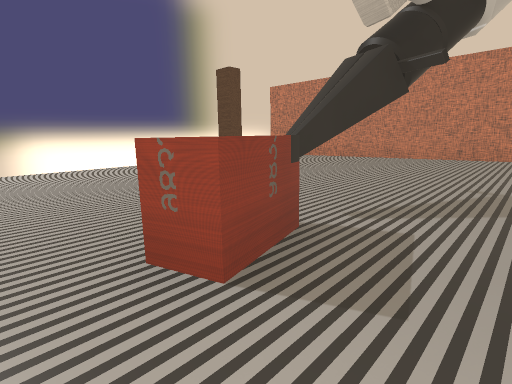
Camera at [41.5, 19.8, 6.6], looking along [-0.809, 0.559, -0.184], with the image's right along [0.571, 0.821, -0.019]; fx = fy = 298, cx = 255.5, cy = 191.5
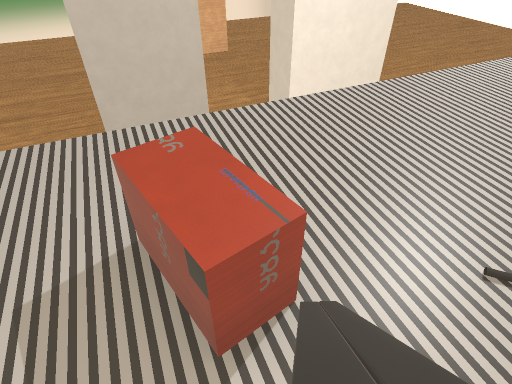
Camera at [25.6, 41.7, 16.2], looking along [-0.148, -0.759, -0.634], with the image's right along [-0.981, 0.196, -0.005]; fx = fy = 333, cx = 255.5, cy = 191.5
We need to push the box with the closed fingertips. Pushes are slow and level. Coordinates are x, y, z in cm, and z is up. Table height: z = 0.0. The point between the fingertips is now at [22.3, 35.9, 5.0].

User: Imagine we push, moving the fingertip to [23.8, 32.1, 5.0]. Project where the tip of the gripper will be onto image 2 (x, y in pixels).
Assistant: [255, 247]

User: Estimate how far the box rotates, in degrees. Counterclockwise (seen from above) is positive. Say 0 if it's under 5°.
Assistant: 0

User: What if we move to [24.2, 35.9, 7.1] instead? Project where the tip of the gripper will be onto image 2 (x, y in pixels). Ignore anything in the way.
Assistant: [267, 294]

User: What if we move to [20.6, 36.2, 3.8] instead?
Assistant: [357, 334]
